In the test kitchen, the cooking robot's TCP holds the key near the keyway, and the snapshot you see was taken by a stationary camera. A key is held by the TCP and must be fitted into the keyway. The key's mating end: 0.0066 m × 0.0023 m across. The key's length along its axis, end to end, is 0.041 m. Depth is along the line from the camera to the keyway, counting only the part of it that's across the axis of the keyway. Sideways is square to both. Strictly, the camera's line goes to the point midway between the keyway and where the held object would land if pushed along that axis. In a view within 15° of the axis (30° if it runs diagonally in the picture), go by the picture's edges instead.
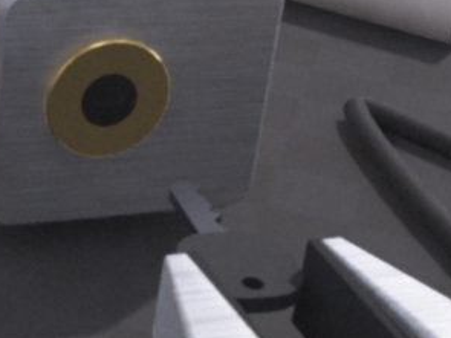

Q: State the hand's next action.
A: Shift the key 0.12 cm to the left and 0.37 cm nearer to the camera. Then slide it straight in.
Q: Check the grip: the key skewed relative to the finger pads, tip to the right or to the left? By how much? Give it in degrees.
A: 4 degrees right
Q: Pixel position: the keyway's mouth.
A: (109, 100)
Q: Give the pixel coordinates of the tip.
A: (180, 185)
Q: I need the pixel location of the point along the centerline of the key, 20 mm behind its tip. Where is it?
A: (217, 240)
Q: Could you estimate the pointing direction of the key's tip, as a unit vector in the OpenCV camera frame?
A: [-0.21, -0.46, 0.86]
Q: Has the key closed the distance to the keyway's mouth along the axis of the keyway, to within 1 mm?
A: no
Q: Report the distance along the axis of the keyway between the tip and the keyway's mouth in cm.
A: 3.26 cm
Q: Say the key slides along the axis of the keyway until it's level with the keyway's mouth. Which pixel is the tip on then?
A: (122, 108)
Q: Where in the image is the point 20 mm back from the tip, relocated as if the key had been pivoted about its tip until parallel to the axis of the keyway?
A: (221, 240)
